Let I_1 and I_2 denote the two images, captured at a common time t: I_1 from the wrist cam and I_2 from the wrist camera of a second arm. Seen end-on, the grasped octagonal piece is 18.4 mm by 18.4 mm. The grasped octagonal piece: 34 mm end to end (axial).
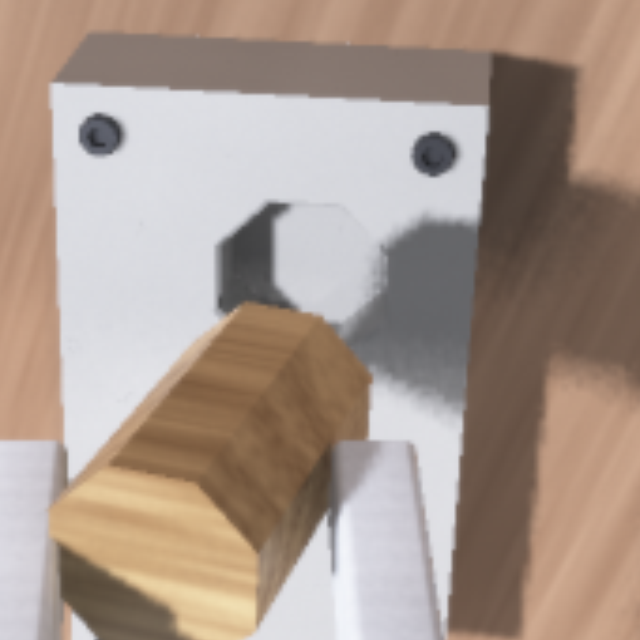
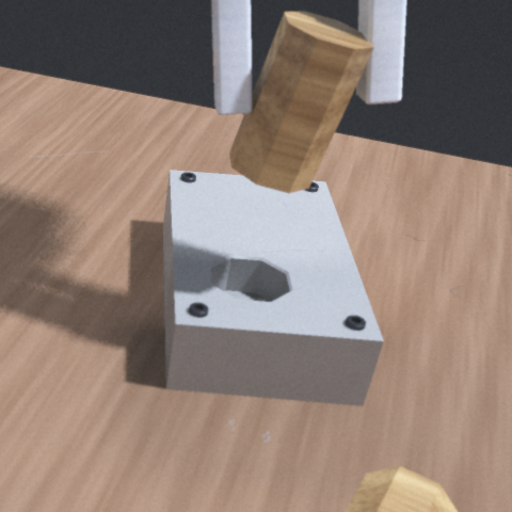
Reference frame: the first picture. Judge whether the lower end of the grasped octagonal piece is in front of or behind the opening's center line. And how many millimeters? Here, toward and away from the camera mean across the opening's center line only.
3 mm in front
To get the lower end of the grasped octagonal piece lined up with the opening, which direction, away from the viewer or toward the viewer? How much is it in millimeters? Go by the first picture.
3 mm away
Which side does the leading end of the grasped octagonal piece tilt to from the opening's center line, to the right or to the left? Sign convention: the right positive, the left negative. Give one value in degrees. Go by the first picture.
11
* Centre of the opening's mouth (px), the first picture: [301, 285]
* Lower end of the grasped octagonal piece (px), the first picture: [279, 393]
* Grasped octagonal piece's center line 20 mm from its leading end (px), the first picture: [208, 491]
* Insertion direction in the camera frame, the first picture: [0.16, -0.46, 0.87]
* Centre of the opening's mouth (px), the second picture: [250, 277]
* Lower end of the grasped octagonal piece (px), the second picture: [268, 170]
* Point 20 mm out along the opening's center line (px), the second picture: [263, 208]
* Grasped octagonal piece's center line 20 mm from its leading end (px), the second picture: [302, 90]
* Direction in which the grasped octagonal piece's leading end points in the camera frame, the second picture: [-0.24, 0.79, 0.57]
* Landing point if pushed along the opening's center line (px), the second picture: [246, 282]
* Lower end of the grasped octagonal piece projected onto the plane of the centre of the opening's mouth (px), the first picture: [312, 266]
